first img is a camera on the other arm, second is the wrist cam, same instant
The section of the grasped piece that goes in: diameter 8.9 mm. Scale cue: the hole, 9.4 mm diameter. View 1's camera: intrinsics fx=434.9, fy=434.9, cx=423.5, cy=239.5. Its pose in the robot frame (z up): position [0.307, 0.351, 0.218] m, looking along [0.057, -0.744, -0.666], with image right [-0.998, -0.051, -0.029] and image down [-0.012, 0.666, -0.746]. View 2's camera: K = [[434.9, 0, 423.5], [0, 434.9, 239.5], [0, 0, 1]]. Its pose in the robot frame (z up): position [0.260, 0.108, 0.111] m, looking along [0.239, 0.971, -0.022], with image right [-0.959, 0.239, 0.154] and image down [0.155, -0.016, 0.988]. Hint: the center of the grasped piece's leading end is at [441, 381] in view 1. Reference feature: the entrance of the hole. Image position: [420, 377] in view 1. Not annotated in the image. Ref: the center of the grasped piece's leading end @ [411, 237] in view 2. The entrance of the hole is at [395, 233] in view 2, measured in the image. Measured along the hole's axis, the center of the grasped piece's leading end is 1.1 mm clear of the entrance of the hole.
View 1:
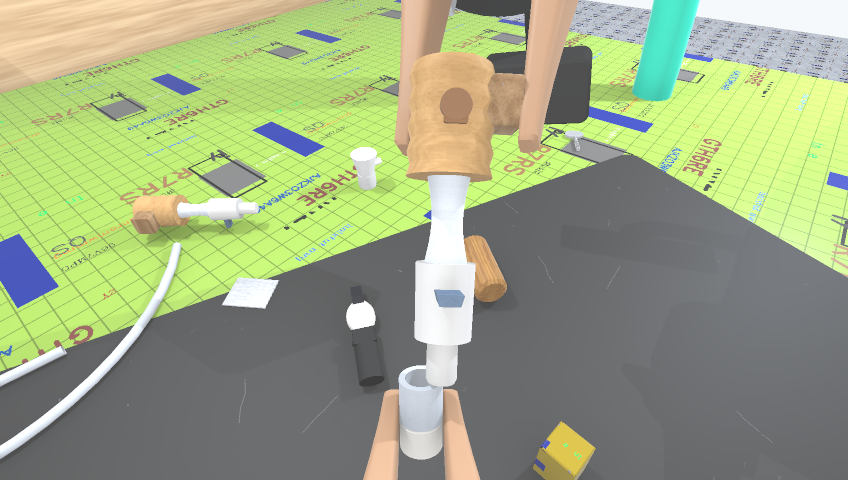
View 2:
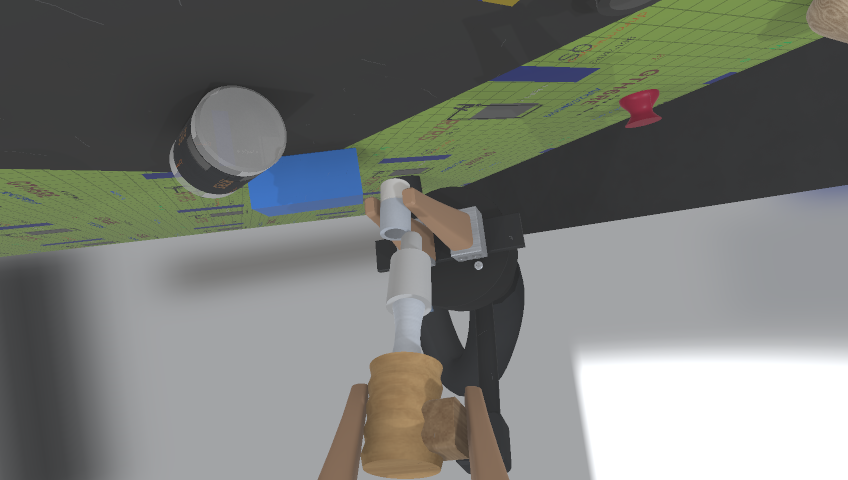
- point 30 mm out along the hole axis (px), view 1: [420, 282]
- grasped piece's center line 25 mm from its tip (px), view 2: [409, 286]
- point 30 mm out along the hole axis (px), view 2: [396, 302]
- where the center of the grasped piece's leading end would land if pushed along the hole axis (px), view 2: [411, 235]
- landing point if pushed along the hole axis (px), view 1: [441, 385]

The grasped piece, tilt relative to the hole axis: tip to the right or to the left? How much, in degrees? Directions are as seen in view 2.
3° right

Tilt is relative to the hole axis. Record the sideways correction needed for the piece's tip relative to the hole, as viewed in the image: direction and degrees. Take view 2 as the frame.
Left, 3°

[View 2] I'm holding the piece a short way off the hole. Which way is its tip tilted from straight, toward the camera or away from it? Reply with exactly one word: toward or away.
away

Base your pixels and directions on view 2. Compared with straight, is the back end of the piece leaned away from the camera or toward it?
Toward the camera
